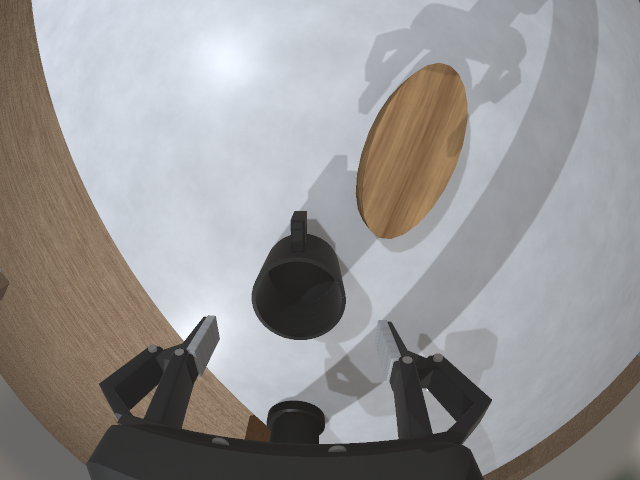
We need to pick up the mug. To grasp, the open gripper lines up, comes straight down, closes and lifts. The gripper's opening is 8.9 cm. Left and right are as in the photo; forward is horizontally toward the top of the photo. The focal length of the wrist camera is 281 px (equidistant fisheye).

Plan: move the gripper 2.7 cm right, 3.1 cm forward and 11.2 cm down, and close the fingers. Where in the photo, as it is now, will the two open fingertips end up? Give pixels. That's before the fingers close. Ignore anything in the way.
(283, 227) and (382, 229)

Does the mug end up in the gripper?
Yes.
